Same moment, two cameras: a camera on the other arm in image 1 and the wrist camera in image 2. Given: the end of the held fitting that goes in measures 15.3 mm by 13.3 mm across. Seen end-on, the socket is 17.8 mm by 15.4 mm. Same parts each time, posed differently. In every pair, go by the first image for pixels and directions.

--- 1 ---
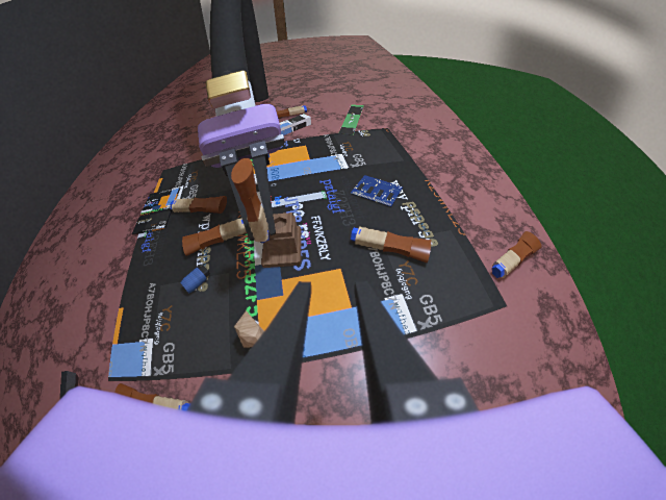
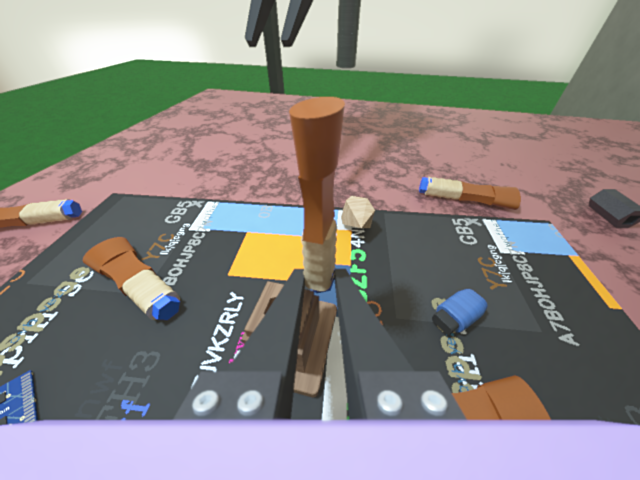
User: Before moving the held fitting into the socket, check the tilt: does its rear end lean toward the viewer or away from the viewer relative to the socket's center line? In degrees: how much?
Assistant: 5 deg toward

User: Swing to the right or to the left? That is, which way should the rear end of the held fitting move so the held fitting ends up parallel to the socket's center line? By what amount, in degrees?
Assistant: 0 deg

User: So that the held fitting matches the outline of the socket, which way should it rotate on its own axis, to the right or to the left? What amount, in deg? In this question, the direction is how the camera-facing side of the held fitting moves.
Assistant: 2 deg right
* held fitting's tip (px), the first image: (262, 237)

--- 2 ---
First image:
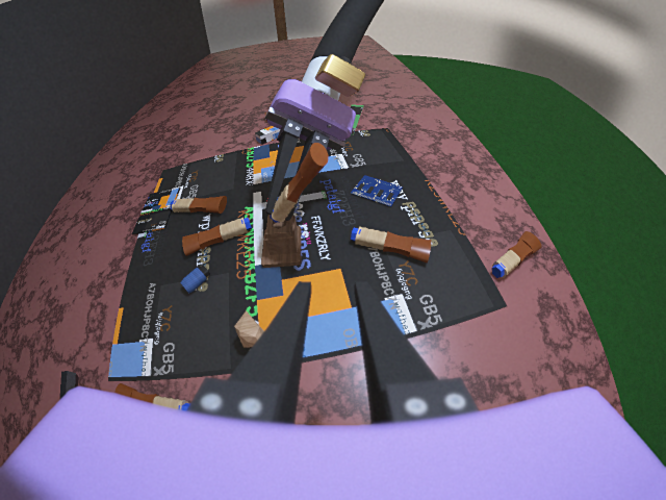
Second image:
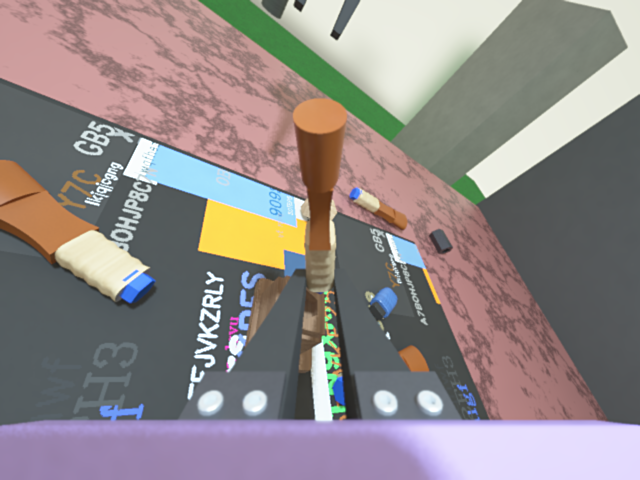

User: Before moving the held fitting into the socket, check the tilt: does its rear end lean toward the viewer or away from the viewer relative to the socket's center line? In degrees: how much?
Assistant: 14 deg toward

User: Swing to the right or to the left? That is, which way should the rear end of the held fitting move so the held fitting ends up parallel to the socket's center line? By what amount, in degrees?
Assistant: 31 deg left

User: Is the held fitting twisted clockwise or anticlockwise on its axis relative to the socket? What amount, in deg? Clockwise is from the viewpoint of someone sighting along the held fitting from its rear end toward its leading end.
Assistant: 2 deg clockwise
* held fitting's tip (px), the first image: (276, 217)

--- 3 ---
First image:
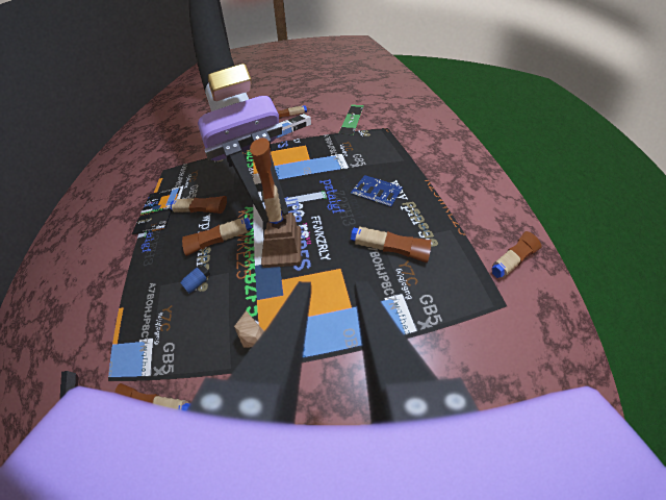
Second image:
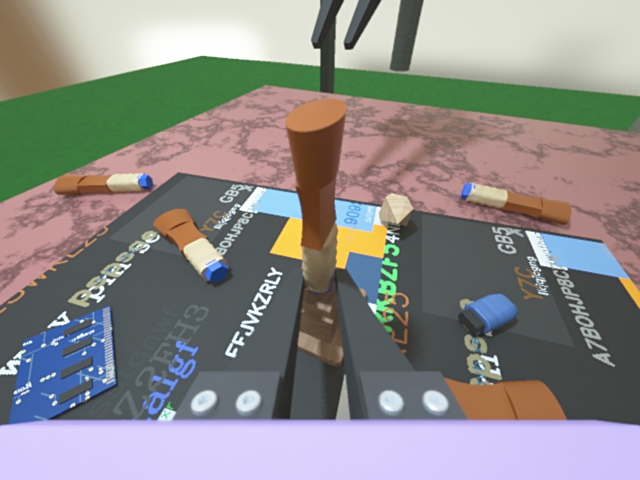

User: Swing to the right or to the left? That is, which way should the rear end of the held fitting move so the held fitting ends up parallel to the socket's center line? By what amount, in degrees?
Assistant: 1 deg left

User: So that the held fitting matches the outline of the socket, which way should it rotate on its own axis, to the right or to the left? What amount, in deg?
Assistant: 4 deg left
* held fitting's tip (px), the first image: (276, 219)

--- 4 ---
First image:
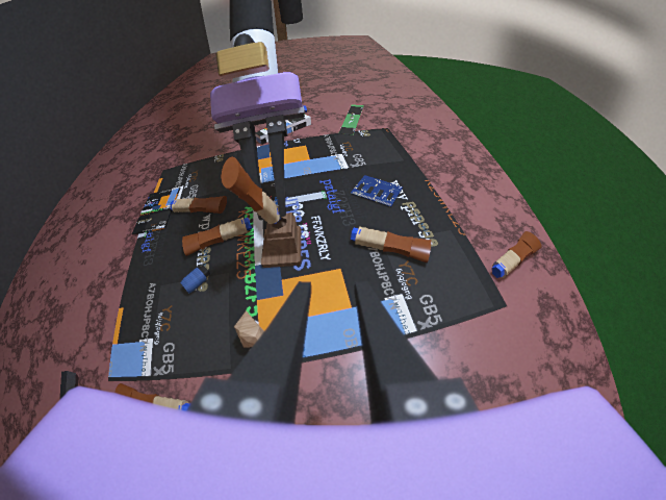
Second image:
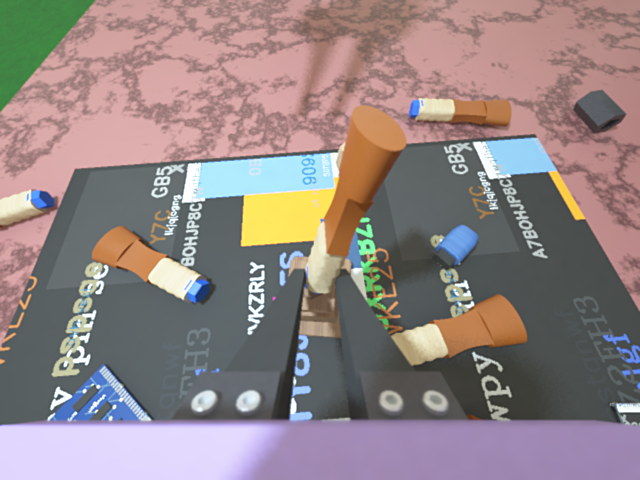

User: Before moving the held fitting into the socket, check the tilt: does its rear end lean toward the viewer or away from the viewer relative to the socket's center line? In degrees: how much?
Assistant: 16 deg toward

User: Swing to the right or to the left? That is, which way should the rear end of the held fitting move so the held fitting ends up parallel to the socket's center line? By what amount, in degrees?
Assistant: 17 deg right

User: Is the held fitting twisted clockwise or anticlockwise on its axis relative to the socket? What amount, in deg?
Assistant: 4 deg anticlockwise
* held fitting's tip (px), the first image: (275, 217)
